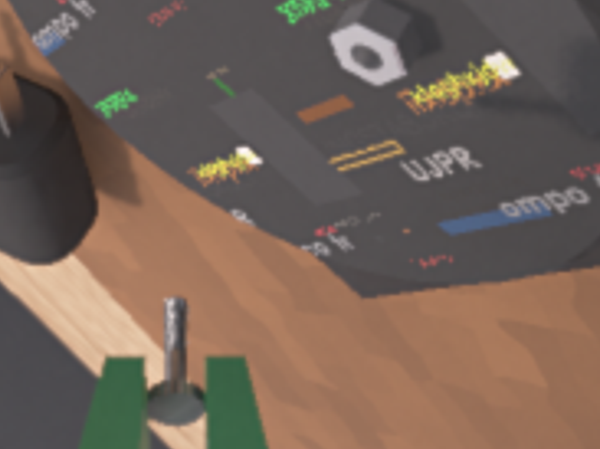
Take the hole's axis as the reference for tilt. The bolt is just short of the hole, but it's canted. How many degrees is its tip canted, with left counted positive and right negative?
+25°
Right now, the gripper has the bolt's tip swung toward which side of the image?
Left
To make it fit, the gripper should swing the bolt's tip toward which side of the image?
Right
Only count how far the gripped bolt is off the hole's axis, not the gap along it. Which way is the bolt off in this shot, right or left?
It's off to the left.
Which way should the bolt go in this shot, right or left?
It should go right.
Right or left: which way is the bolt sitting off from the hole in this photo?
left
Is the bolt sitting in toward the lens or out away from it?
out
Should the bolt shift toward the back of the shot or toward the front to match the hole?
Toward the front
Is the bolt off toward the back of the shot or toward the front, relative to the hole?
Toward the back
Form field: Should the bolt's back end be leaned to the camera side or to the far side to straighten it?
The back end should be leaned 24° to the far side.
